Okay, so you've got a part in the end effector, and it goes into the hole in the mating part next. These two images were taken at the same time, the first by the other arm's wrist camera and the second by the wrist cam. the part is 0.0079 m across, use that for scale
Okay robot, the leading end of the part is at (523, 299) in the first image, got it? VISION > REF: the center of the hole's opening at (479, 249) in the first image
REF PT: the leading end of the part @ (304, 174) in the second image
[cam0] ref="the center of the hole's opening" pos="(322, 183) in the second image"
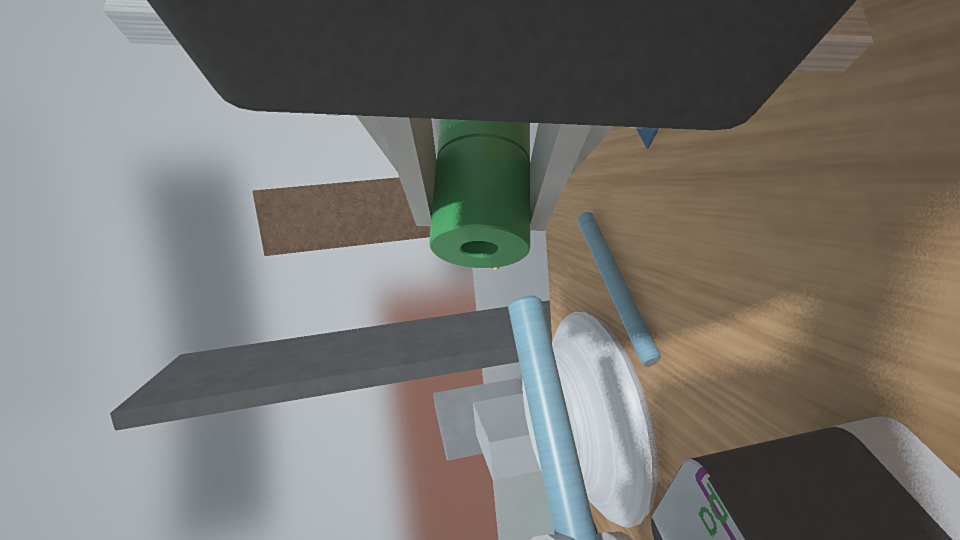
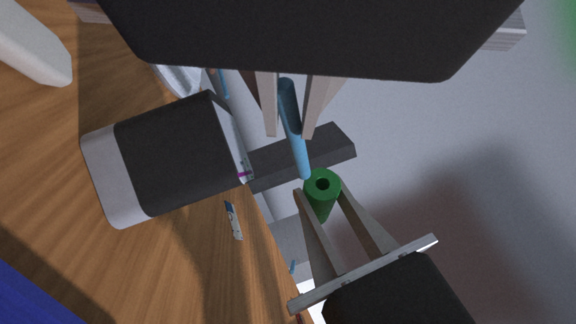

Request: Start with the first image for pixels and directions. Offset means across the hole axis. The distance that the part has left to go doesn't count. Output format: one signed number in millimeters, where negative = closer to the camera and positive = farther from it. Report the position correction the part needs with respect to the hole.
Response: -6.2
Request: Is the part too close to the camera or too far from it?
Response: Too far
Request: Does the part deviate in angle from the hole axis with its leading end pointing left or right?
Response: left
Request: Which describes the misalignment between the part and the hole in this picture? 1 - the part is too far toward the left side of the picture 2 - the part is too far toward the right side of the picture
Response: 2
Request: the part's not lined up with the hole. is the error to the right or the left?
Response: to the right
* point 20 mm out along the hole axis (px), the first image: (476, 334)
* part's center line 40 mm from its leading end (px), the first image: (564, 485)
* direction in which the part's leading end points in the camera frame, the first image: [-0.17, -0.91, 0.37]
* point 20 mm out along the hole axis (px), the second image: (327, 167)
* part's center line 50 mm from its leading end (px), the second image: (292, 127)
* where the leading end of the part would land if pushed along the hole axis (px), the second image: (302, 182)
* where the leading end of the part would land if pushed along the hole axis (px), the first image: (524, 261)
